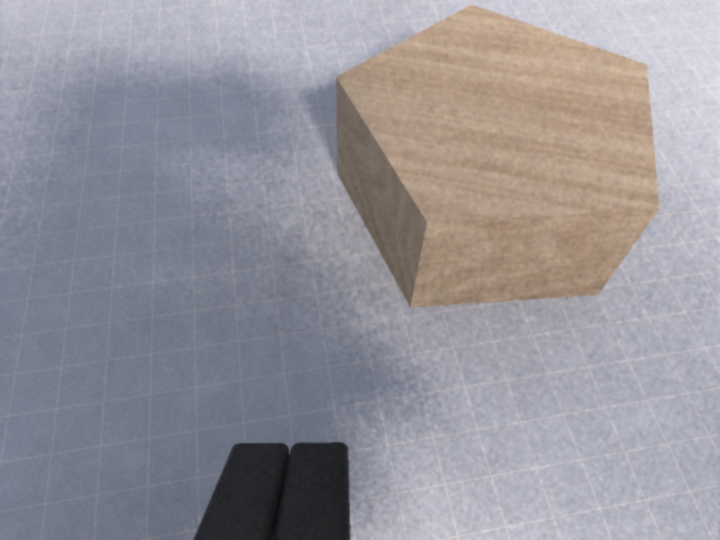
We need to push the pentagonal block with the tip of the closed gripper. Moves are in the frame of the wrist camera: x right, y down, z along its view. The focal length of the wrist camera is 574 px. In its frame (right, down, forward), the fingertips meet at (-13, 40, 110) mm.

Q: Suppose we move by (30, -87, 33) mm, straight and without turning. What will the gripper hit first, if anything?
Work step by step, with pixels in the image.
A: Path of the gripper's tip: (290, 475) to (425, 79)
Height above the table: 12 mm to 33 mm
After 47 mm, a finger hits the pentagonal block at (415, 231).
Answer: The pentagonal block

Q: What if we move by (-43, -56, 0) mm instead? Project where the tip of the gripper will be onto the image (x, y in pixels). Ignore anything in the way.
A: (65, 185)
